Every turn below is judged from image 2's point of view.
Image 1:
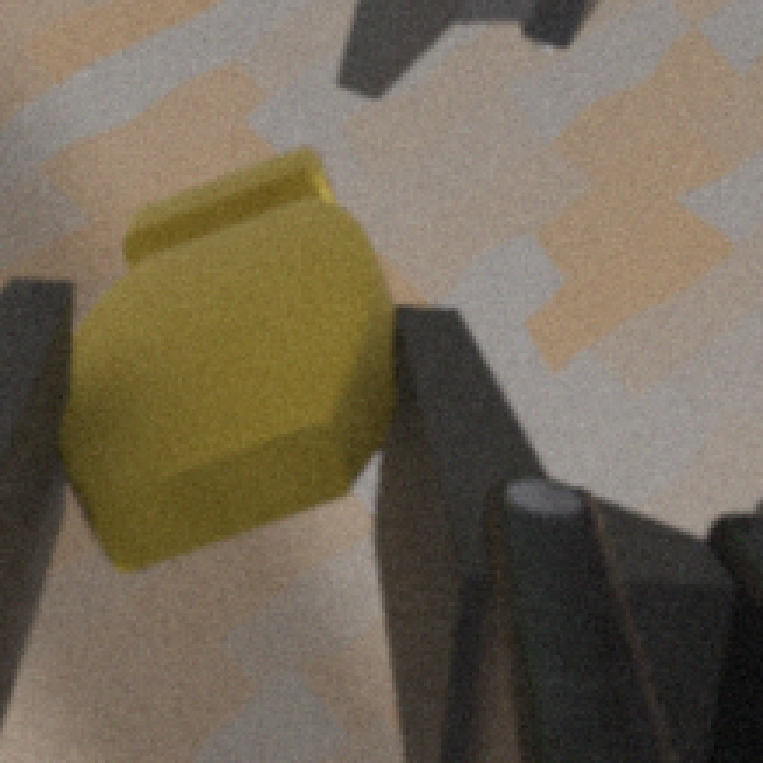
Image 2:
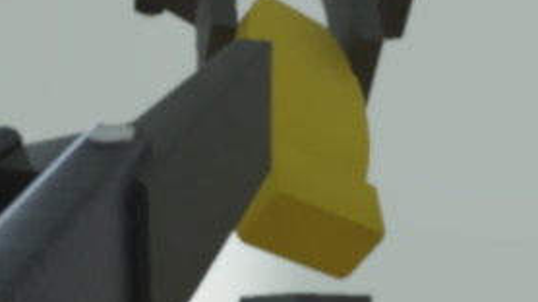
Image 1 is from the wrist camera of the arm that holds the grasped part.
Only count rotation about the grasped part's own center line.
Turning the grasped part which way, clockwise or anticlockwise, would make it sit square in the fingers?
anticlockwise
